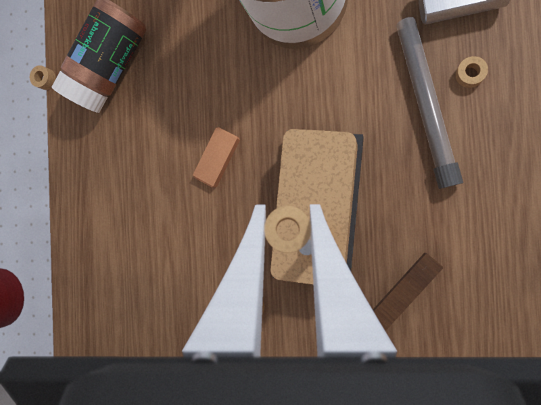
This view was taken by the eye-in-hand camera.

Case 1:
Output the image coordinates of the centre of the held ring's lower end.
x=287, y=230

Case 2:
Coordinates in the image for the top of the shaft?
x=306, y=247

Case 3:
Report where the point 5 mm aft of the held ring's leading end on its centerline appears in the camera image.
x=287, y=229

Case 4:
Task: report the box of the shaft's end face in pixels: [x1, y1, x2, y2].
[298, 238, 314, 255]

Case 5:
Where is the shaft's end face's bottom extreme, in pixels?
x=306, y=255

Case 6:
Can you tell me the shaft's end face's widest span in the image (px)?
17

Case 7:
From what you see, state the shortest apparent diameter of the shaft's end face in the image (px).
16

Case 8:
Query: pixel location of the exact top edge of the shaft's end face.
x=306, y=238

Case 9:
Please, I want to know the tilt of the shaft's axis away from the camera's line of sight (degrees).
10

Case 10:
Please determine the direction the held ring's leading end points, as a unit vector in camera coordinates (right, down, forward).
[0.03, 0.13, 0.99]

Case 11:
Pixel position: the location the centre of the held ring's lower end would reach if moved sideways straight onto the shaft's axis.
x=289, y=255

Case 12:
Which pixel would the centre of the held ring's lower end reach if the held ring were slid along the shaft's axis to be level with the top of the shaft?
x=305, y=227

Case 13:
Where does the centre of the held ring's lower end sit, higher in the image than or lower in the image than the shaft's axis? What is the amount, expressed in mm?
8.5 mm higher

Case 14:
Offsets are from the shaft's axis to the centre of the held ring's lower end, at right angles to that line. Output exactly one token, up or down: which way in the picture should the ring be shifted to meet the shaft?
down

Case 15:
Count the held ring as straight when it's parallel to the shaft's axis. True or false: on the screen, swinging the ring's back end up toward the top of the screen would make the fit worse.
True

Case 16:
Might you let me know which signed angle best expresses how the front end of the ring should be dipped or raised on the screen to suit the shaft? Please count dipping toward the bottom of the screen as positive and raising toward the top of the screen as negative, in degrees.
-6°

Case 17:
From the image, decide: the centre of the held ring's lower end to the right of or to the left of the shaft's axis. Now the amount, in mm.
0.5 mm left

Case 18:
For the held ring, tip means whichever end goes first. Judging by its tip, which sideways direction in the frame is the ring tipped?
Left
